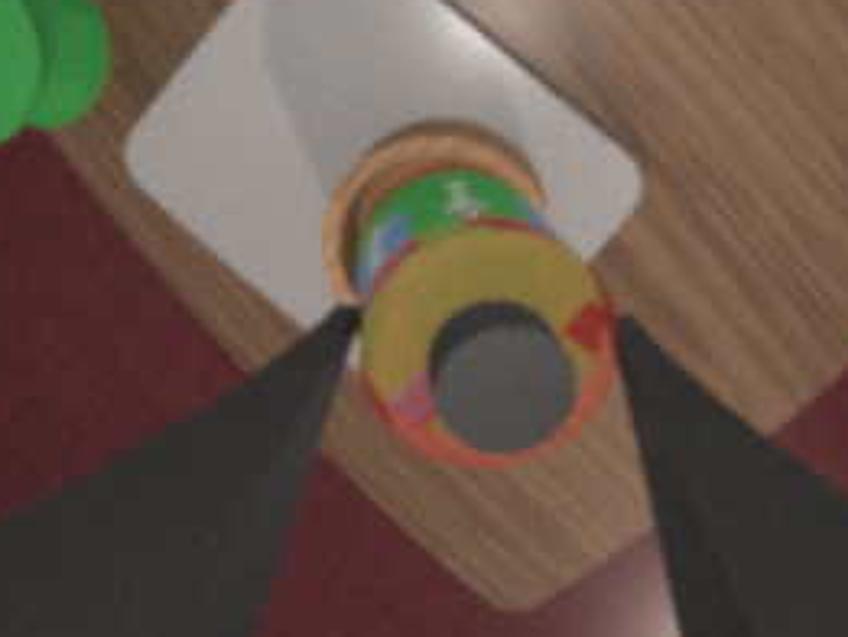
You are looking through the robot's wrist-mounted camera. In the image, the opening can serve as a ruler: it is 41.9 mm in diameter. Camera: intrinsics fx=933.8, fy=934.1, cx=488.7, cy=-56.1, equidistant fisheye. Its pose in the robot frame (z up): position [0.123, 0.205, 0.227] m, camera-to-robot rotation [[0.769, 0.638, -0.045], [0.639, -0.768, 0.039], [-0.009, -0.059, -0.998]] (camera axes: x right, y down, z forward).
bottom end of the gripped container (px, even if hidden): (452, 254)
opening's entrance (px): (437, 250)
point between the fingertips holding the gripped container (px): (484, 321)
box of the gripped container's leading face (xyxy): [367, 172, 535, 333]
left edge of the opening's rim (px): (340, 228)
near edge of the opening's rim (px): (457, 156)
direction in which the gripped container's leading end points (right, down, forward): [-0.14, 0.06, 0.99]
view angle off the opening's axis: 16 degrees
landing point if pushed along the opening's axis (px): (453, 247)
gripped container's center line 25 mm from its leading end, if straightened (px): (445, 292)
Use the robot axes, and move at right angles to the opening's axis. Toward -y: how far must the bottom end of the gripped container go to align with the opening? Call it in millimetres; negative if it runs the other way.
2.8
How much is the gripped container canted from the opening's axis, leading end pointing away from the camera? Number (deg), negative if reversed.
2
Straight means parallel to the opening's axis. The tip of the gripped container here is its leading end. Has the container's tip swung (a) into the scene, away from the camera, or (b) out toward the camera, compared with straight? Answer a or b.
a
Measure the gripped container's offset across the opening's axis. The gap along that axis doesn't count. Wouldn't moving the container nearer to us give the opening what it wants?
No
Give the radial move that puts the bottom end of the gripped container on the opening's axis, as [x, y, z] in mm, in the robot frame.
[-2.2, -2.8, 0.0]
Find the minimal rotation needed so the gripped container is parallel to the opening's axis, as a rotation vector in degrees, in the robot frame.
[6, -7, 0]
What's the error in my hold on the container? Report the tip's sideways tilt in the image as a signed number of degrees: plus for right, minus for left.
-8°
